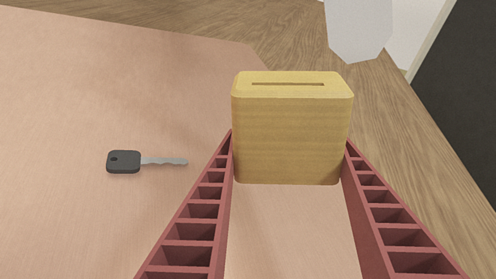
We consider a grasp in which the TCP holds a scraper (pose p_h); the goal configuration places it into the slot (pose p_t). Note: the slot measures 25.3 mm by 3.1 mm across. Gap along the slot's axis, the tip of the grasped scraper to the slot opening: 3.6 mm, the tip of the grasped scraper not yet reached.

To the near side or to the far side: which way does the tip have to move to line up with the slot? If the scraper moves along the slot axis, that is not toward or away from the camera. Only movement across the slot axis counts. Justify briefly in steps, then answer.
Tip at (361, 61), slot at (287, 84)
Gap along the axis ≈ 3.6 mm
Pushed straight in, it lands at (359, 70)
Its miss has a component of 18.9 px to the far side
Scale that way ≈ 0.82 px/mm
Offset = 18.9 / 0.82 = 23.0 mm
Answer: Near side
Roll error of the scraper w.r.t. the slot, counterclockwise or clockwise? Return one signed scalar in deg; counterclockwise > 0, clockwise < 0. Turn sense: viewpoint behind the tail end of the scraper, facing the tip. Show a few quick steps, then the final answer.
Across its tip, its midline runs from (347, 64) to (375, 57)
Matched to the slot, that would run from (347, 64) to (375, 57)
So it's rolled about 0°
Answer: 0
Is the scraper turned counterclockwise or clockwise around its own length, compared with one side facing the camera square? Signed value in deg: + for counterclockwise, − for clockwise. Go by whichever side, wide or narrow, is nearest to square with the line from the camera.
15
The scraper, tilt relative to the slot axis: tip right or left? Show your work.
Tip at (361, 61)
10 mm back along its center line: (359, 34)
If it were straight, that would be at (366, 34)
The difference has a component of 6.3 px left
At about 2.8 px/mm, that's 6.3 / 2.8 = 2.2 mm
Its tail end leans asin(2.2 / 10) = 13° that way, so its tip points right
Answer: Right
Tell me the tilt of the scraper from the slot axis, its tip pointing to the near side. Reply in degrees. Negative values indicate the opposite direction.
1
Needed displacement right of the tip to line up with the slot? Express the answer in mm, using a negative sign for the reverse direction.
-25.4
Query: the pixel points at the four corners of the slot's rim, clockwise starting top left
(251, 82), (323, 82), (324, 85), (251, 85)
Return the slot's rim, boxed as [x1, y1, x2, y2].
[251, 82, 324, 85]
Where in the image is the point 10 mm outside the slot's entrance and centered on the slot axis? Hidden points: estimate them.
(289, 55)
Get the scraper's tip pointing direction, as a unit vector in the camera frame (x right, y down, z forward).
[0.22, 0.88, 0.41]
